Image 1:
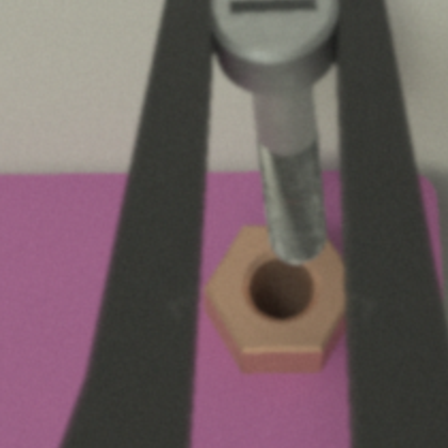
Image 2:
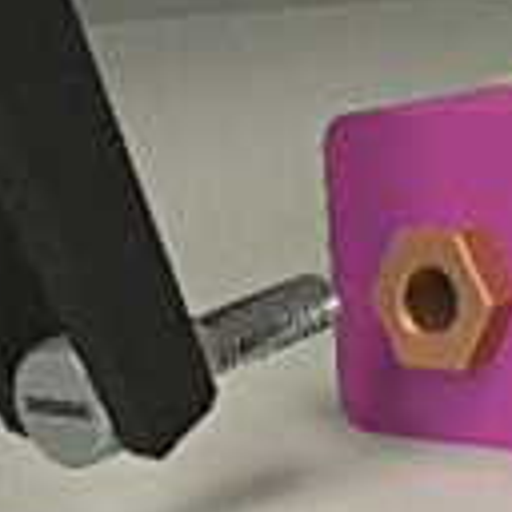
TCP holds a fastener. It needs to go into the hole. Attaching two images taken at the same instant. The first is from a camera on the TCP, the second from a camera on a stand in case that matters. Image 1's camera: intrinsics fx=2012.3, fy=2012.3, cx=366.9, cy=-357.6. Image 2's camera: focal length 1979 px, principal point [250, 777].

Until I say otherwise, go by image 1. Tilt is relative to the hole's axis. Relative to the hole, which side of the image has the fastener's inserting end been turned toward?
Right

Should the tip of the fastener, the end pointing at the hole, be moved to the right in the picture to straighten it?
No

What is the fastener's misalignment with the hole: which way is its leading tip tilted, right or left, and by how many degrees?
Right, 4 degrees

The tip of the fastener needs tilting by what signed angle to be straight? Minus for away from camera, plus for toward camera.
-4°

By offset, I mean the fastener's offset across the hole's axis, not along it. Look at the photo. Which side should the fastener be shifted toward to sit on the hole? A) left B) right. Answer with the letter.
A

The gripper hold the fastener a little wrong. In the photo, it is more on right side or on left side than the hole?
Right side

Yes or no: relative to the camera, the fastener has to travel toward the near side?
No
